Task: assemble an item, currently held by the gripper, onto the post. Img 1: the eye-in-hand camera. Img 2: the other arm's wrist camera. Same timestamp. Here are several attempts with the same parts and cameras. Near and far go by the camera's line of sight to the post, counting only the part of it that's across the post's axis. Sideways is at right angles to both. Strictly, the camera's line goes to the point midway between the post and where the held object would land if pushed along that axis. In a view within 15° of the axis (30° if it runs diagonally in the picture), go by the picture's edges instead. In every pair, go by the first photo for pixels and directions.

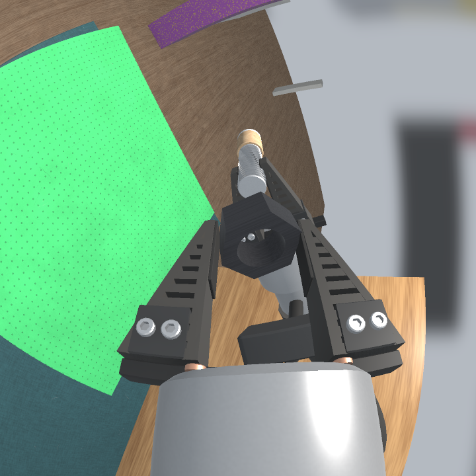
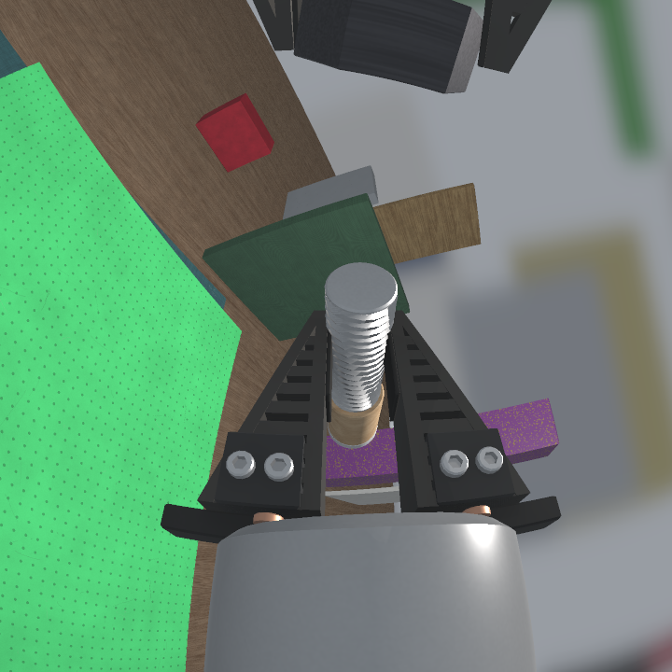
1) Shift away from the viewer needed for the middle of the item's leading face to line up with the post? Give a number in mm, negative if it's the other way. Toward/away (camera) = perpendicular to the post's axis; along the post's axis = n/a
11
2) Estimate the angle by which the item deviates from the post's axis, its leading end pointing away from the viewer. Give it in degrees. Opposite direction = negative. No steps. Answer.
4.5
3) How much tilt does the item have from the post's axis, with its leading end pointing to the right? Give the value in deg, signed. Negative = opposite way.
-9.4
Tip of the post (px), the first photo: (252, 188)
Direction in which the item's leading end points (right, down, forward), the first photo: [-0.15, -0.59, 0.79]

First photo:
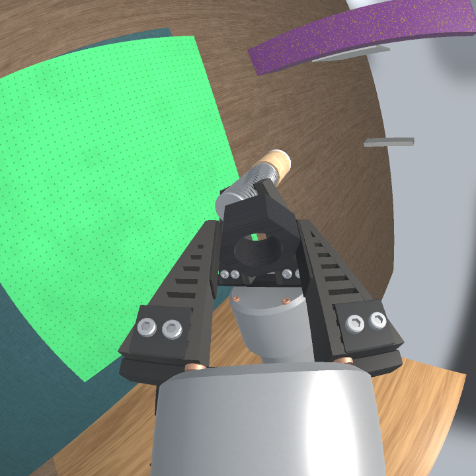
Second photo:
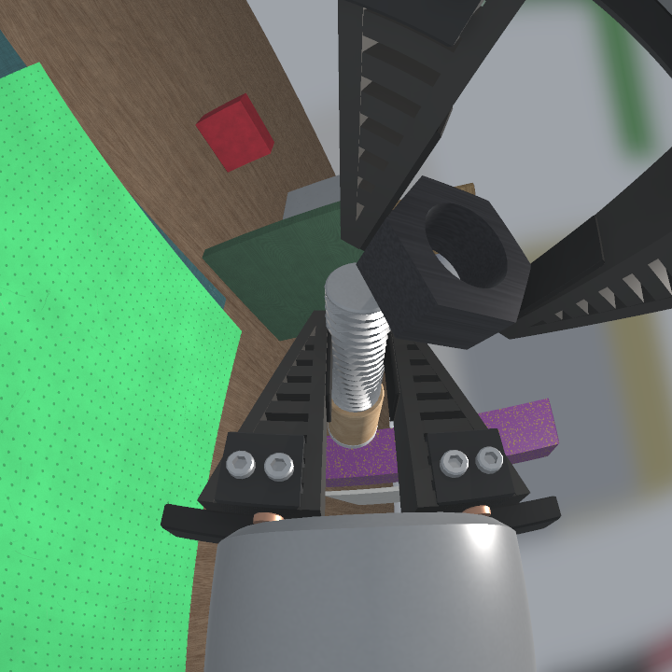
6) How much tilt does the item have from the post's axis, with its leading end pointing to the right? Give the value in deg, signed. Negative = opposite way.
-23.8
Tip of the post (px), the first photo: (231, 210)
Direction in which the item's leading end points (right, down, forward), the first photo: [0.00, -0.68, 0.74]

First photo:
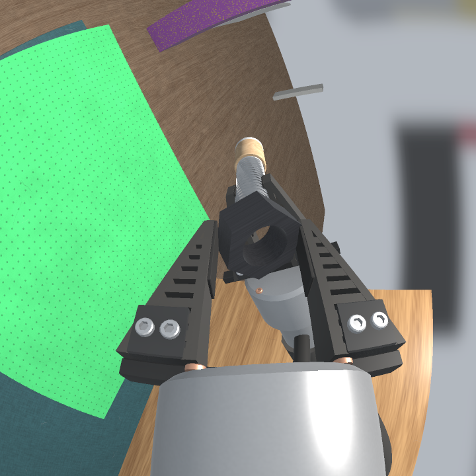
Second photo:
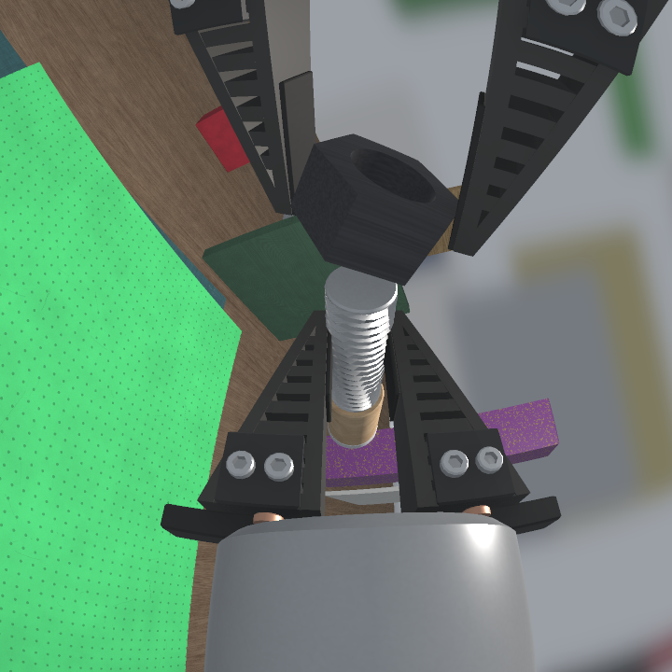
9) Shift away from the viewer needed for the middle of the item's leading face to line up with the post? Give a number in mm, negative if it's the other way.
4
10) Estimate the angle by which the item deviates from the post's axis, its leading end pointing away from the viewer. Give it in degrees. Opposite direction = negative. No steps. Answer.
5.9
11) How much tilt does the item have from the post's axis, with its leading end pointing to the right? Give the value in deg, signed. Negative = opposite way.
-21.1
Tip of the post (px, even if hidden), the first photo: (252, 215)
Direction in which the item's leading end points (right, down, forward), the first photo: [-0.35, -0.52, 0.78]

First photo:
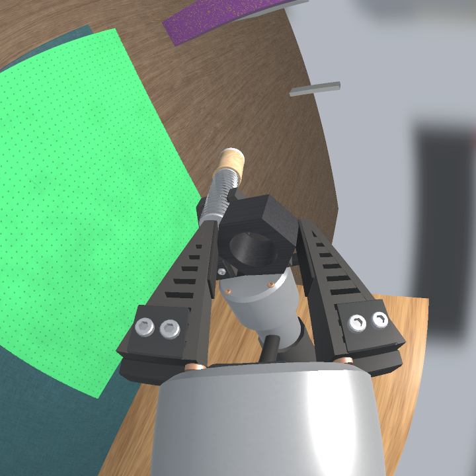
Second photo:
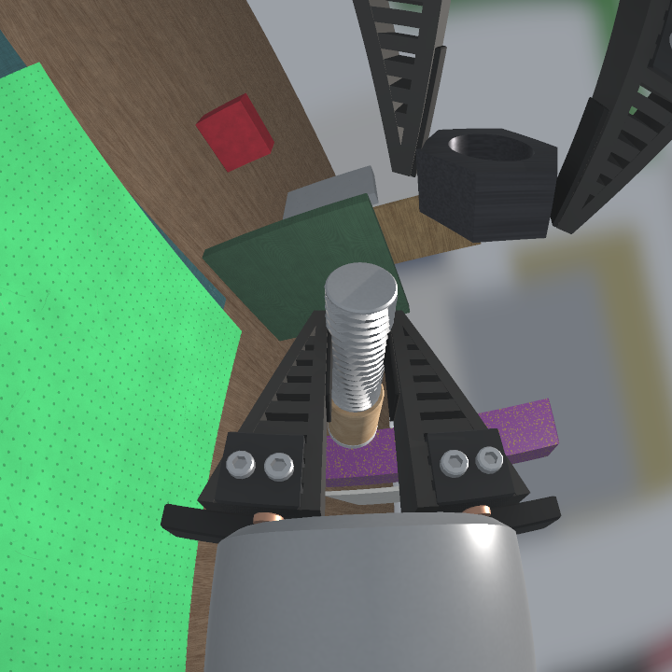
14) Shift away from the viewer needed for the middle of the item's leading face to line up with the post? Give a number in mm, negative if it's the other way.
24
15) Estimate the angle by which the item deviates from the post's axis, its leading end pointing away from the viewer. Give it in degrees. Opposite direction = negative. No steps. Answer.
-1.6
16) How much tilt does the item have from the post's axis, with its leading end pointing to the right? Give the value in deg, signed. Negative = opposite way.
10.1
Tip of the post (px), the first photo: (214, 226)
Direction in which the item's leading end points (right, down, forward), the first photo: [0.25, -0.66, 0.71]

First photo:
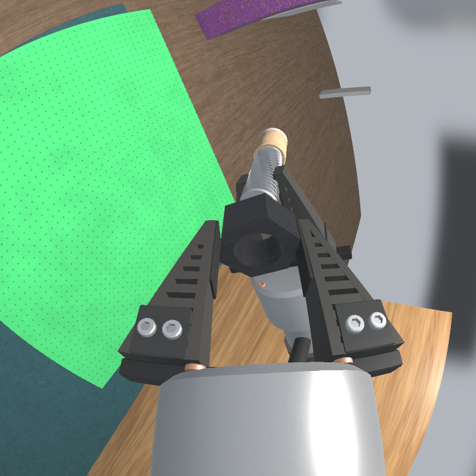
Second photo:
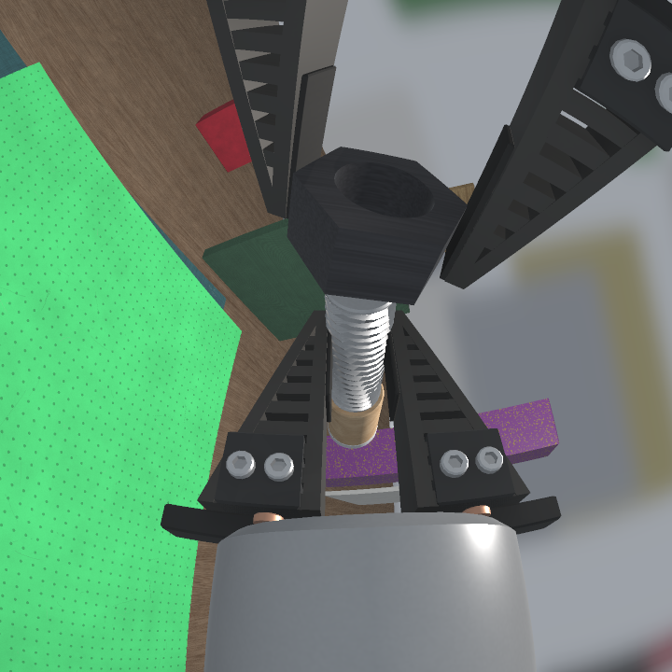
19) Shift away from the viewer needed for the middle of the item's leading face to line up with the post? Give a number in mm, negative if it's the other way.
-1
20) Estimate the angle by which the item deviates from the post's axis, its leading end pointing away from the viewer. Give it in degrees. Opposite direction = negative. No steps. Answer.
1.7
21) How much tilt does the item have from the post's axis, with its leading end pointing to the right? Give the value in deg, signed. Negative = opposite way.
-10.6
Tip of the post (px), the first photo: (258, 205)
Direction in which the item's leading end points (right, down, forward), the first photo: [0.00, -0.68, 0.74]
